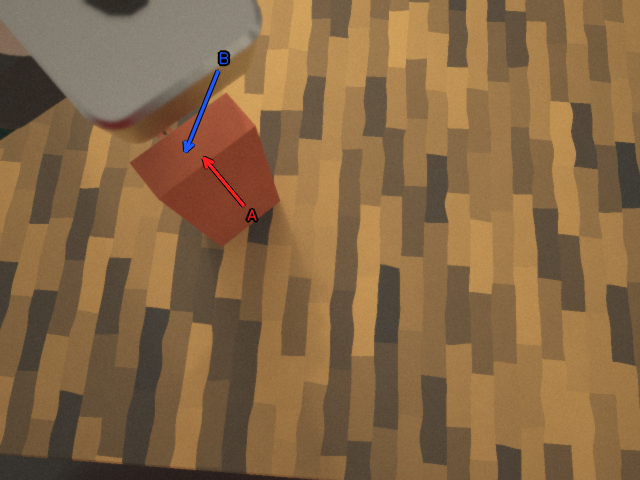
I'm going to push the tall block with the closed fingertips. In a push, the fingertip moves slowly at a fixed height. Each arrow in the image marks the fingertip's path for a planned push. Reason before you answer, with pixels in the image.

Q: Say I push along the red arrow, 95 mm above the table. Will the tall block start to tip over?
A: Center of mass: (223, 186)
Path: (243, 205) to (204, 158)
The push is 95 mm up, and the edge of the base is 13 mm past the center of mass.
Tipping takes table friction over about 0.1, and most tables have more.
Answer: Yes
